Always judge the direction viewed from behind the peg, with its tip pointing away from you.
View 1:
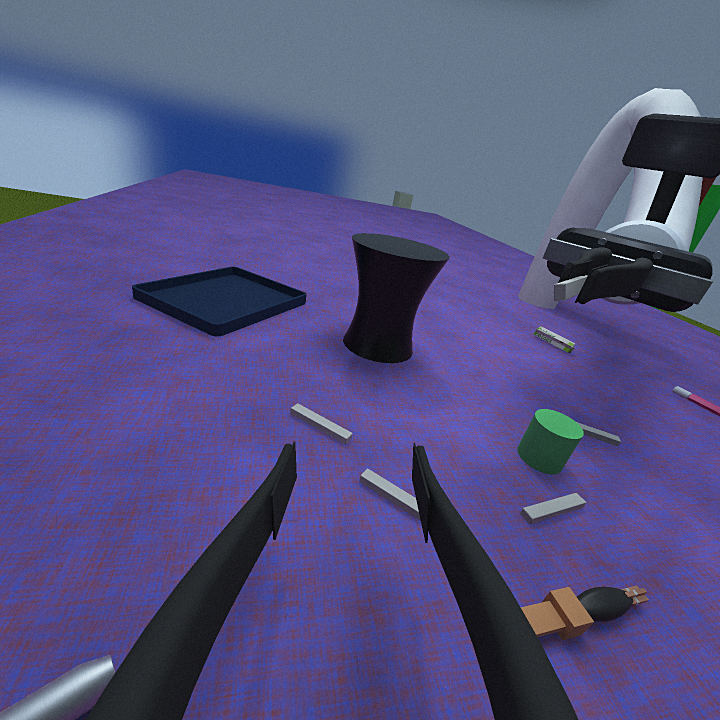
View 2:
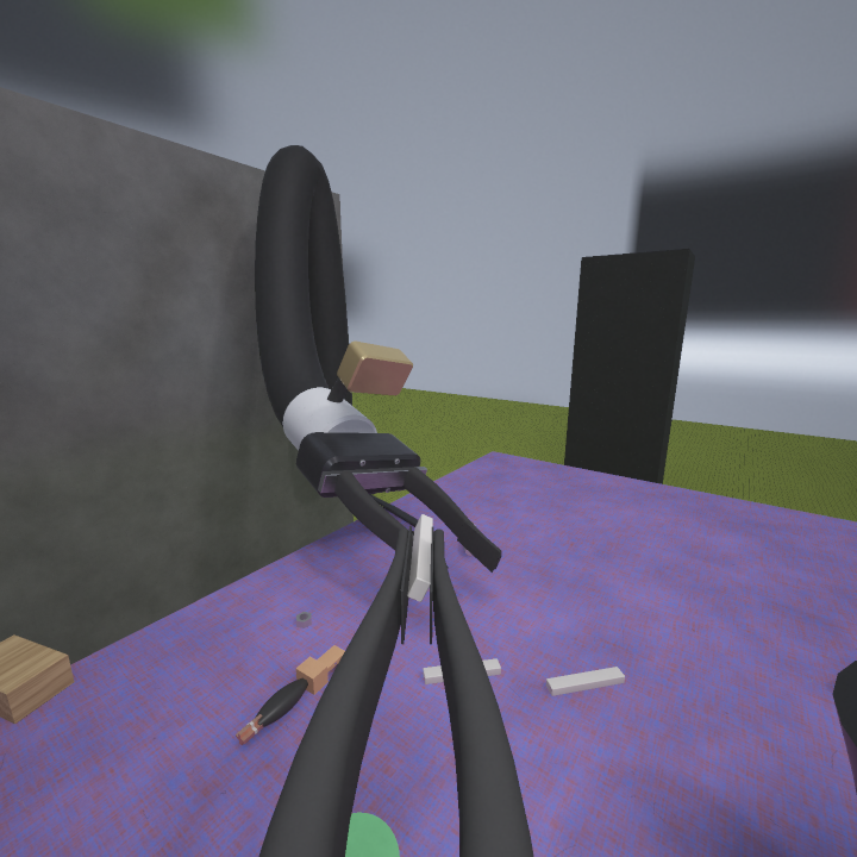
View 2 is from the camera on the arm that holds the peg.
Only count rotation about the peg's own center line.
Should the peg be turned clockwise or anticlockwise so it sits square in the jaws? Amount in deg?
anticlockwise, 24°
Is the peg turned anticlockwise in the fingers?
no
